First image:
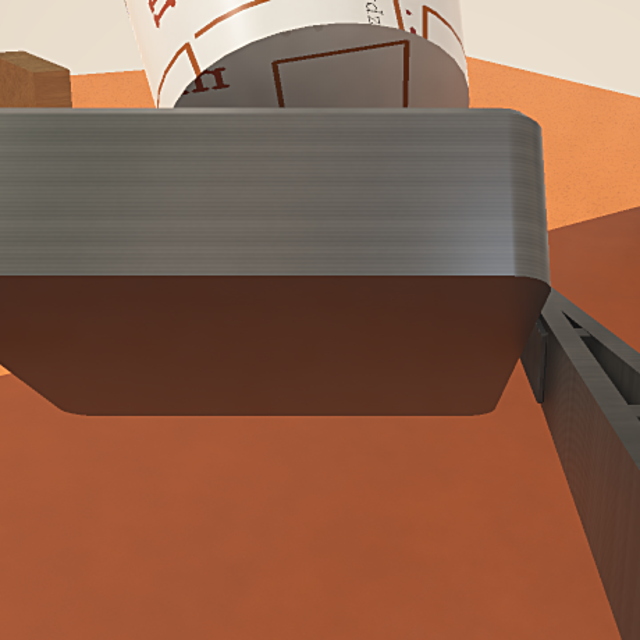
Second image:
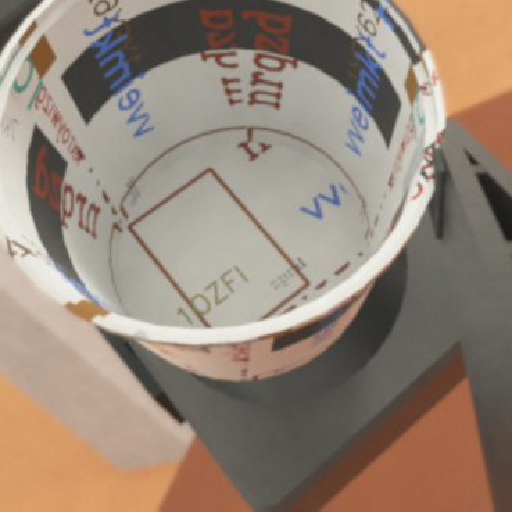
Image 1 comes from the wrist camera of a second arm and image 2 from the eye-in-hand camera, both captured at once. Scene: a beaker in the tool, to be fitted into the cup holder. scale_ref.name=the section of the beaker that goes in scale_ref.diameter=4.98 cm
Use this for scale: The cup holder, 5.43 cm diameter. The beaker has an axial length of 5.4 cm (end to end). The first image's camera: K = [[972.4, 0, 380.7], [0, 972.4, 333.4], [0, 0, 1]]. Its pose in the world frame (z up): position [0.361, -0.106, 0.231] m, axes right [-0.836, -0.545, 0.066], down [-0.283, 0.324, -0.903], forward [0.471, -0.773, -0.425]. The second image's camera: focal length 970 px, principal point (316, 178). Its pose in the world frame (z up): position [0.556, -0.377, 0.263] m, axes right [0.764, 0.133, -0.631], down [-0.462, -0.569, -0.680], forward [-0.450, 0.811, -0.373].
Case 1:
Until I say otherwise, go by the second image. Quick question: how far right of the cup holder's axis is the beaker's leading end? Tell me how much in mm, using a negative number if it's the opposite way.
-2.9
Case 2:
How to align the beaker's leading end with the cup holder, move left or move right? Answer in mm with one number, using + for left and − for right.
-2.9
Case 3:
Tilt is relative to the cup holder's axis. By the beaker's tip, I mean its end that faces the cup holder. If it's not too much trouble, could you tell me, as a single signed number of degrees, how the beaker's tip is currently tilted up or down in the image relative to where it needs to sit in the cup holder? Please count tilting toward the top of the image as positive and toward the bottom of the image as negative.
-3°
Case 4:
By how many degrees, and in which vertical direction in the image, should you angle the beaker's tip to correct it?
3° up
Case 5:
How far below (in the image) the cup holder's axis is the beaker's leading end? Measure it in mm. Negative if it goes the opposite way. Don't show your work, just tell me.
0.6
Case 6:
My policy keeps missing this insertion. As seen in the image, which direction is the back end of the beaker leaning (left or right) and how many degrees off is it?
Right, 11 degrees
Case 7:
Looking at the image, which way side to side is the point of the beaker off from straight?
Left
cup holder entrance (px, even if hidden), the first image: (303, 218)
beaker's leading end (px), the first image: (321, 128)
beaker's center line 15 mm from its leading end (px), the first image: (306, 55)
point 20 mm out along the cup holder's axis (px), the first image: (306, 109)
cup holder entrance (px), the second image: (277, 272)
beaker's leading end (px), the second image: (242, 253)
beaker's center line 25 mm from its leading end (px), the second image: (230, 199)
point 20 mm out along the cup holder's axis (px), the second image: (251, 241)
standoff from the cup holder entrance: 15.5 mm
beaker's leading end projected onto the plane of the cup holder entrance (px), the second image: (264, 276)
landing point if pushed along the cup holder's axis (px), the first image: (319, 215)
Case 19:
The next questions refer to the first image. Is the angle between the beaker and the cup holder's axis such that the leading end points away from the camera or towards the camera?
towards
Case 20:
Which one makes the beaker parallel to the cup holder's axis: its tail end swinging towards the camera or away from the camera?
towards
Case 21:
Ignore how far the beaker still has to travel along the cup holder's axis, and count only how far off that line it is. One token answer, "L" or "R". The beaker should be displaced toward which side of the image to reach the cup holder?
L
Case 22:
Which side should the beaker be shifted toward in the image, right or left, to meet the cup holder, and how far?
Left, 2.5 mm
